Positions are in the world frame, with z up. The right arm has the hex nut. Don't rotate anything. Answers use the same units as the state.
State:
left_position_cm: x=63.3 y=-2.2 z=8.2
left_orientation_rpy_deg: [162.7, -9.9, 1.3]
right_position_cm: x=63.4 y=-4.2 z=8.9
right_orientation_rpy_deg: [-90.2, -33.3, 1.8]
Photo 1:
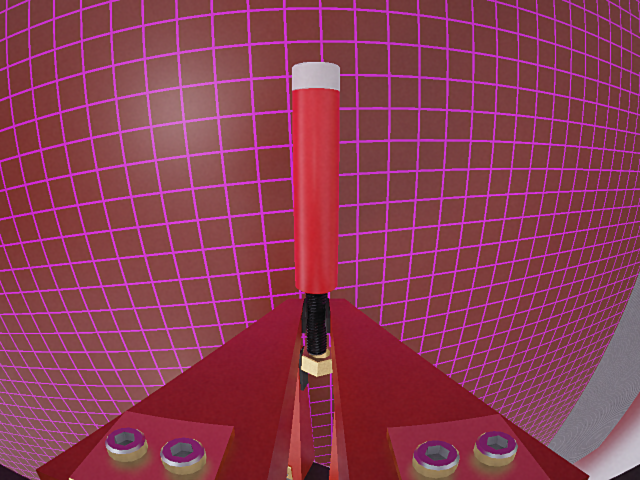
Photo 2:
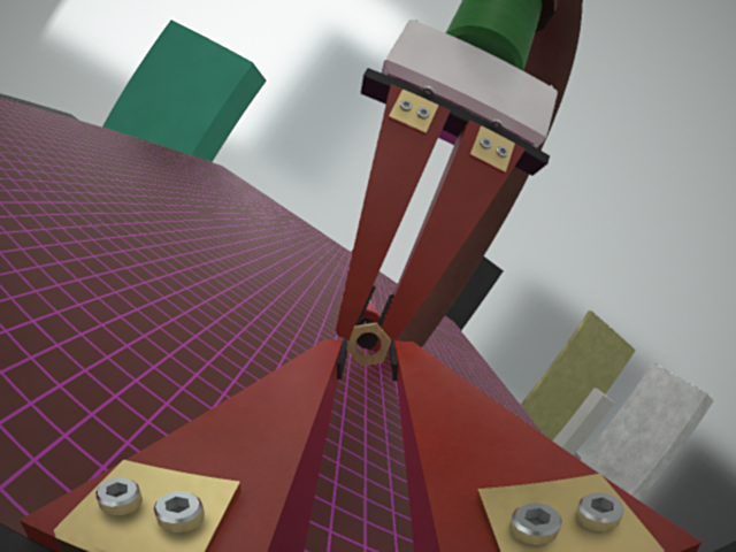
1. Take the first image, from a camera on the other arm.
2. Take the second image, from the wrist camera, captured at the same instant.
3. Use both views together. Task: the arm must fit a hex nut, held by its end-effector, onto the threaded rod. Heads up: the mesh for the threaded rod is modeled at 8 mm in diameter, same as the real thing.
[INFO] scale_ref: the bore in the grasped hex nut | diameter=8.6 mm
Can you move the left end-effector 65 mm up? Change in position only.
x=0.0 y=0.0 z=6.5
